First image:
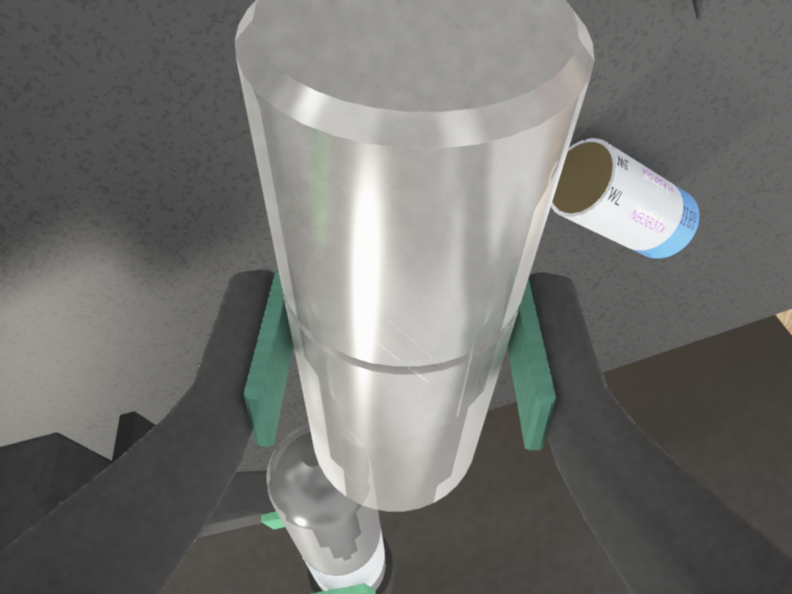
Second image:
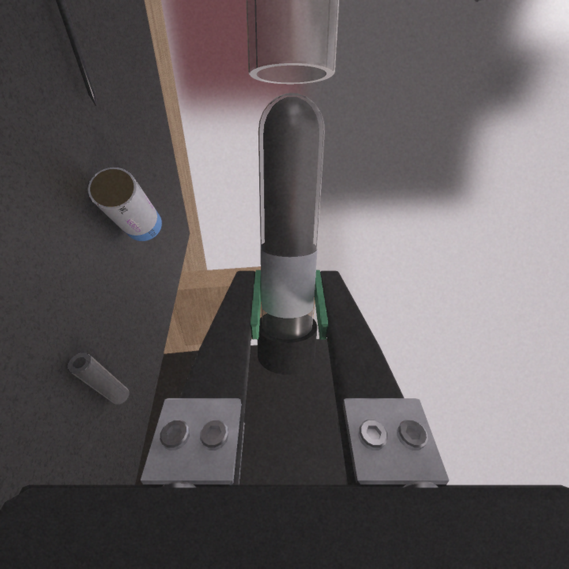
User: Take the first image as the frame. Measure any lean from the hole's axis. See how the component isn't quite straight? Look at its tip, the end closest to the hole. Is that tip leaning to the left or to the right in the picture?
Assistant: Left
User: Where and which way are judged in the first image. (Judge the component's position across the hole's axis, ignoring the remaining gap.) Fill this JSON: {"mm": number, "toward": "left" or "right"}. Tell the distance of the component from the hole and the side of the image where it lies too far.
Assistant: {"mm": 13.5, "toward": "left"}
